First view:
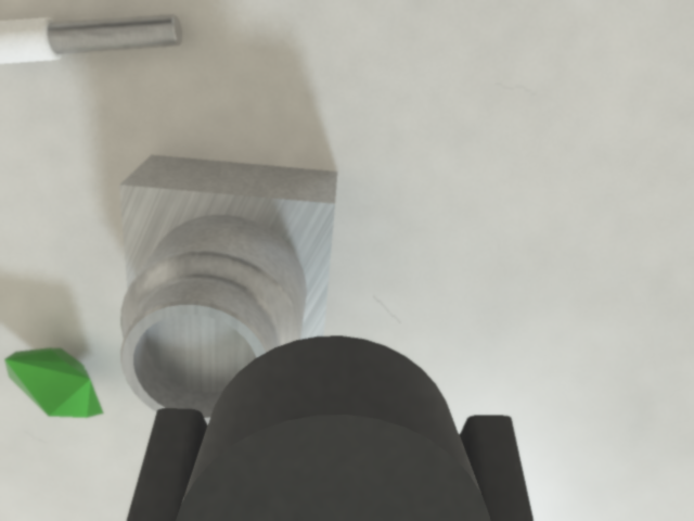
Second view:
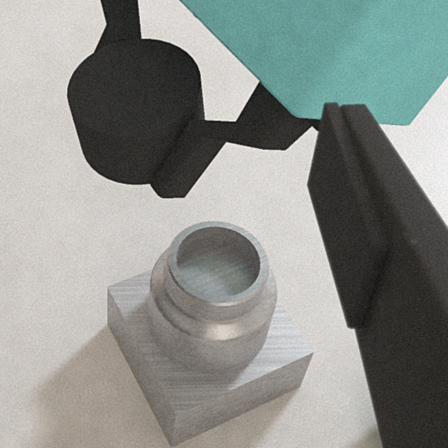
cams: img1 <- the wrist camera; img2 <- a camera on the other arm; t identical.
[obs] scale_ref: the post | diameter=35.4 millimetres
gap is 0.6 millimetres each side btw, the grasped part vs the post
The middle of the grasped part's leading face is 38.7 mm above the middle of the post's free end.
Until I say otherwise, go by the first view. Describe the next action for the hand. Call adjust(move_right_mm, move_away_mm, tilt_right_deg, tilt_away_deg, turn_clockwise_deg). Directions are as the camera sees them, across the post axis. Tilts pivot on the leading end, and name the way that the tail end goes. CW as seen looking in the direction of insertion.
adjust(-28.9, 19.5, 0, 10, 0)
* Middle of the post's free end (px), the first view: (196, 368)
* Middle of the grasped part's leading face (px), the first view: (331, 449)
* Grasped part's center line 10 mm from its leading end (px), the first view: (332, 488)
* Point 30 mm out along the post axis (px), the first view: (159, 463)
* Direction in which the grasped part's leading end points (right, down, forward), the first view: [-0.04, -0.29, 0.96]
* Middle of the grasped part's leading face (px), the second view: (143, 135)
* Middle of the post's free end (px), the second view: (218, 260)
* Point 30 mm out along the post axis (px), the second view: (228, 206)
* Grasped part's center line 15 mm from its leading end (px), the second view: (137, 104)
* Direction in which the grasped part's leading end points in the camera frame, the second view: [0.14, 0.64, 0.76]
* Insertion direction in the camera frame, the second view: [-0.02, 0.67, 0.74]
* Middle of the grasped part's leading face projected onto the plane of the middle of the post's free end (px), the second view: (139, 208)
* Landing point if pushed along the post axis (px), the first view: (337, 325)

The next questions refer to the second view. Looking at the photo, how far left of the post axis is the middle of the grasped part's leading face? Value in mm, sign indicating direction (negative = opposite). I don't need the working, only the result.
29.6
